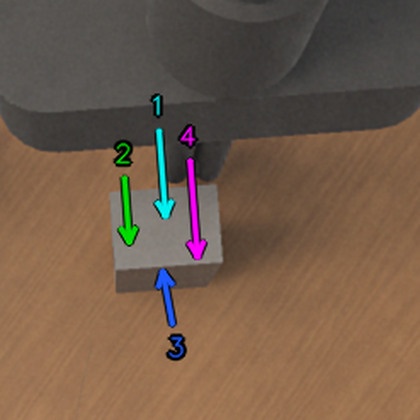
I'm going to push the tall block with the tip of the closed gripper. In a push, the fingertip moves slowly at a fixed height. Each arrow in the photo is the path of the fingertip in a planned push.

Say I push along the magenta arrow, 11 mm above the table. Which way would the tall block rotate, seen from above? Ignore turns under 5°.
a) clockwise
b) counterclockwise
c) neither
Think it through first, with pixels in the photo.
The push goes from [190, 160] to [197, 256].
In the photo, it goes mostly down.
The center of mass is at [162, 243]. Projected to the push's height, it's at [160, 253].
The push's line passes right of the center of mass.
Pushing down, right of the center of mass, turns it clockwise.
Answer: a
